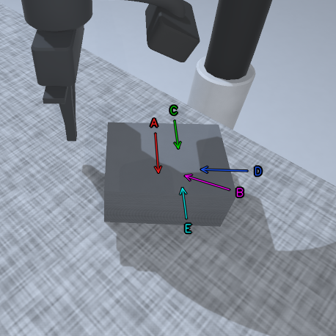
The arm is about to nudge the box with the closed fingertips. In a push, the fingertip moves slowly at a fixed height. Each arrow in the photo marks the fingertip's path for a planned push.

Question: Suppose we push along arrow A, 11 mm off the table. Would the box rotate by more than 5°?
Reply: No.
